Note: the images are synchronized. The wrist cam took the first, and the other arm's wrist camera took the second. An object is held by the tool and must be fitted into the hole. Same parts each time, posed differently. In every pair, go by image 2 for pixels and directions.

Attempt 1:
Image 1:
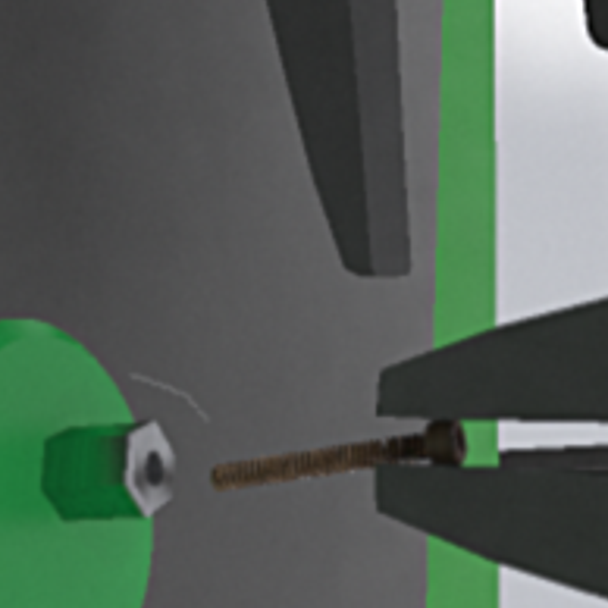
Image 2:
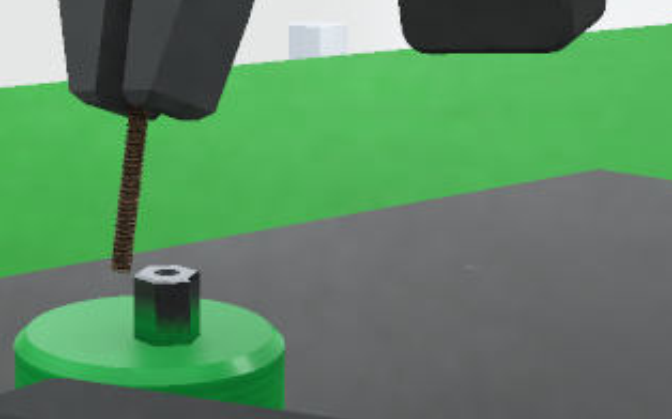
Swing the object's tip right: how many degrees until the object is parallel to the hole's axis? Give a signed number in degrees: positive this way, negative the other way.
7

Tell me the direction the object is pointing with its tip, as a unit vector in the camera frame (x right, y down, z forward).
[-0.11, 0.99, 0.13]

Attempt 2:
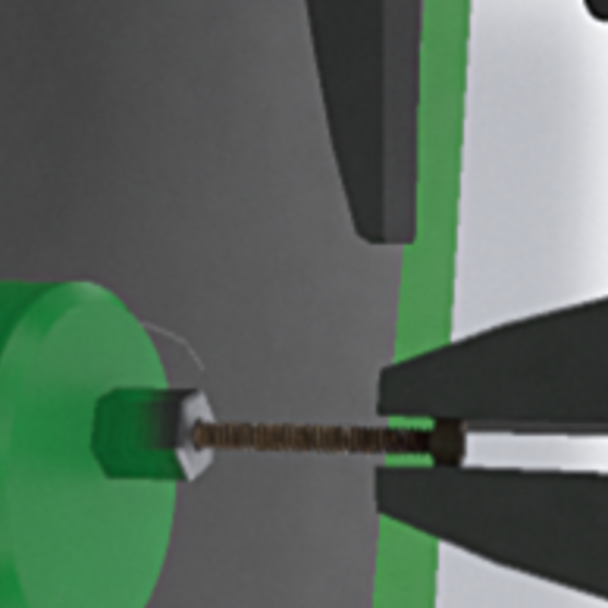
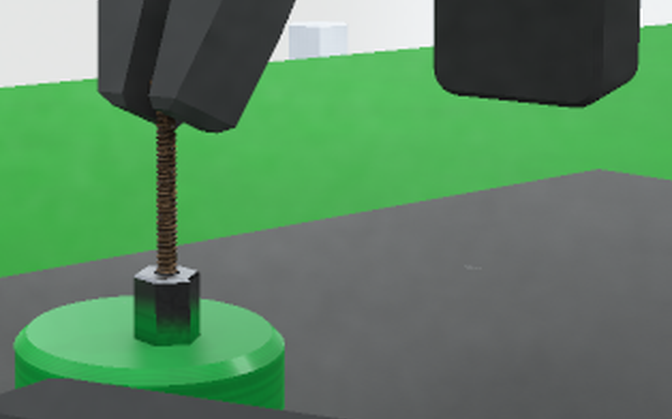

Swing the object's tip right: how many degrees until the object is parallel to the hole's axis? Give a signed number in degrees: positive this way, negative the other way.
0

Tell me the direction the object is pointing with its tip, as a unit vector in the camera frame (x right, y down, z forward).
[0.01, 0.99, 0.13]

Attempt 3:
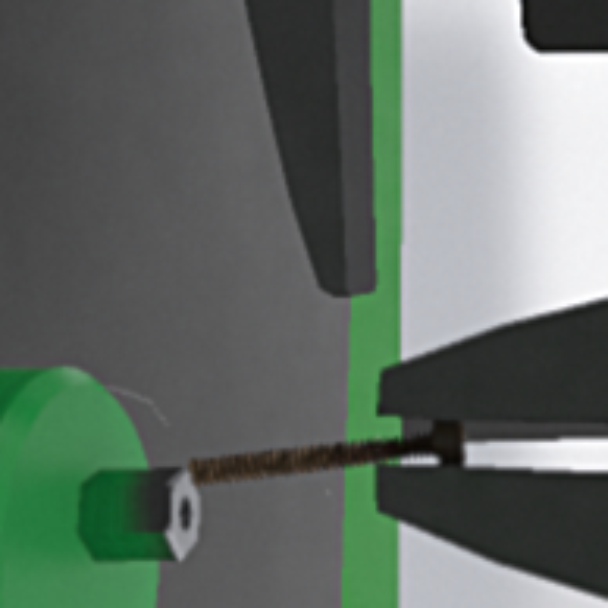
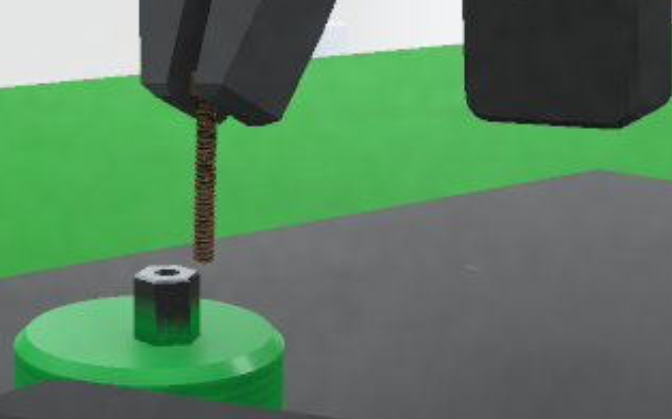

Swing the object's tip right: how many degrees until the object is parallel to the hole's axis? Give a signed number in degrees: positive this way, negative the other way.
1

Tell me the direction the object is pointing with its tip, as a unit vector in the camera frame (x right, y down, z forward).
[0.00, 0.96, 0.27]
